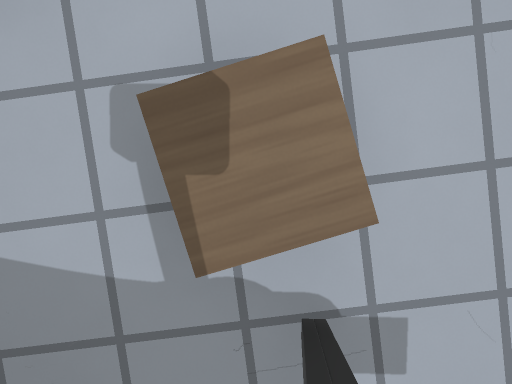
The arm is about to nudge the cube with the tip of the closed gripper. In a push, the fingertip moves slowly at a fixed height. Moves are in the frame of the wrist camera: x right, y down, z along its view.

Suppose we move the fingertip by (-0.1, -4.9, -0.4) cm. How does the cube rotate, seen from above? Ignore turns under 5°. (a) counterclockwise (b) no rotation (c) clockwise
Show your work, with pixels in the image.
The push goes from (313, 326) to (310, 195).
In the image, it goes mostly up.
The center of mass is at (259, 159).
The push's line passes right of the center of mass.
Pushing up, right of the center of mass, turns it counterclockwise.
Answer: a

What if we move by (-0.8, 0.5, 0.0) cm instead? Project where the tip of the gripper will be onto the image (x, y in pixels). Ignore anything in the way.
(292, 338)
